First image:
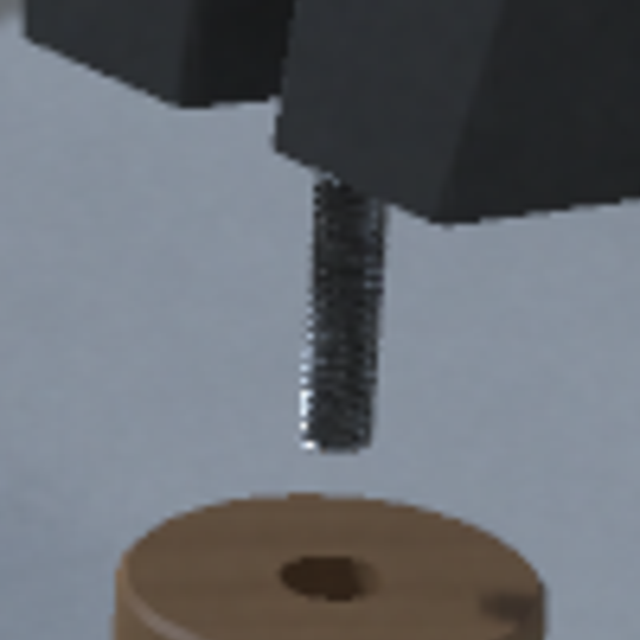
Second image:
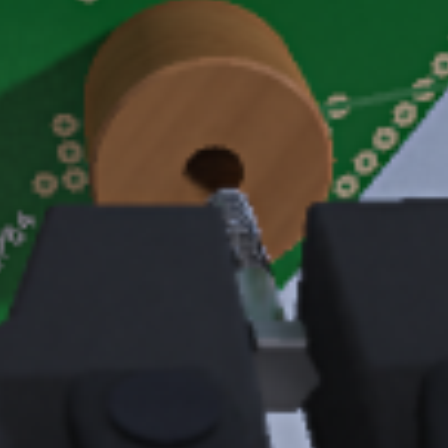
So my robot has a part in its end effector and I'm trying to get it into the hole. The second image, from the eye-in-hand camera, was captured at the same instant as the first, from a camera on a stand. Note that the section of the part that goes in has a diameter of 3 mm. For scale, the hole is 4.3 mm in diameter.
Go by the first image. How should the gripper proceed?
It's lined up and straight, so guide it straight in.
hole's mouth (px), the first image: (332, 577)
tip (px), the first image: (335, 441)
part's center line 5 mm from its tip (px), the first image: (343, 323)
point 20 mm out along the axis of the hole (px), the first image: (365, 103)
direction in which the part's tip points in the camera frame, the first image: [-0.05, 0.87, 0.50]
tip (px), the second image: (227, 207)
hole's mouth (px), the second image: (213, 174)
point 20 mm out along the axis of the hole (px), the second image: (253, 314)
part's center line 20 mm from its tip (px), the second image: (272, 364)
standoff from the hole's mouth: 6 mm
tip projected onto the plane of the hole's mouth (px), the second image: (216, 172)
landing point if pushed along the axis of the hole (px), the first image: (326, 576)
